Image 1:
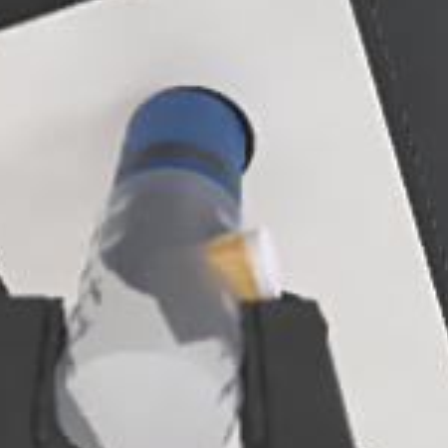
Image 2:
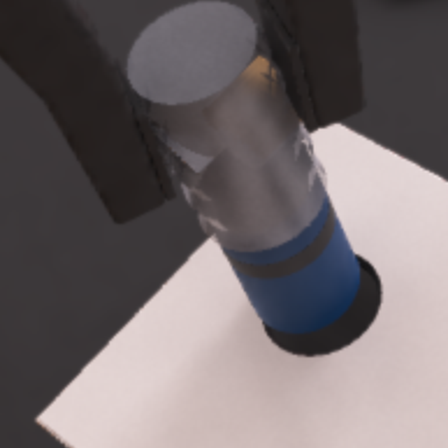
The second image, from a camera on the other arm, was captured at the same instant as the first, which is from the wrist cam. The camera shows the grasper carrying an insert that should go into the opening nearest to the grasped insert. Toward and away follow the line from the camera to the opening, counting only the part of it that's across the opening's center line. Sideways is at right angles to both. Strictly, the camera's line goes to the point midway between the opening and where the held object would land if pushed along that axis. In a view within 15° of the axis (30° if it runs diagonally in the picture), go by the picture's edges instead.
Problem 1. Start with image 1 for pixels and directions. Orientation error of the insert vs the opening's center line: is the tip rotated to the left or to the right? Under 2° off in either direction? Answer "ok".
ok

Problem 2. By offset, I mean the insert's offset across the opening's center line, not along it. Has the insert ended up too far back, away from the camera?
No

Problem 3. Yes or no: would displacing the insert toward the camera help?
No
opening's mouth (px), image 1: (191, 143)
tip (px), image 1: (184, 139)
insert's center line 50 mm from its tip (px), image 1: (148, 394)
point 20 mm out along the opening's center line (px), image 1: (179, 220)
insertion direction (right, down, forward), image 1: [0.08, -0.56, 0.82]
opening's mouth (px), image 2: (321, 301)
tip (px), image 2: (306, 286)
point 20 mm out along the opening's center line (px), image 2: (281, 220)
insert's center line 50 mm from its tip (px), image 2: (198, 66)
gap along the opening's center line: 0.23 cm
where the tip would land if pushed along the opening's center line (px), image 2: (311, 295)
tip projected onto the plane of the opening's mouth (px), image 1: (185, 131)

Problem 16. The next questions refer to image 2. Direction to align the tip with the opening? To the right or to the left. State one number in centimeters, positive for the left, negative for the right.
-0.09
